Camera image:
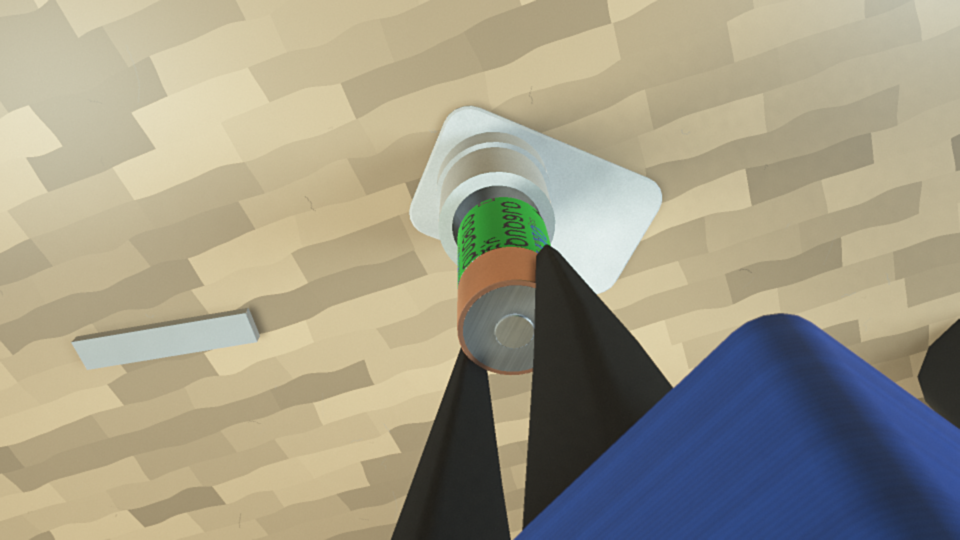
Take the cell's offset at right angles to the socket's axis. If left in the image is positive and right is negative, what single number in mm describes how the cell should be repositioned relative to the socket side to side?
+1.6 mm
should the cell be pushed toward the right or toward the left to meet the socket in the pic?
toward the left
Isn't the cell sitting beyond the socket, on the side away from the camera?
Yes
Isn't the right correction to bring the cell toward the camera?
Yes
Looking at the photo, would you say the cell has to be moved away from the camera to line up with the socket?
No
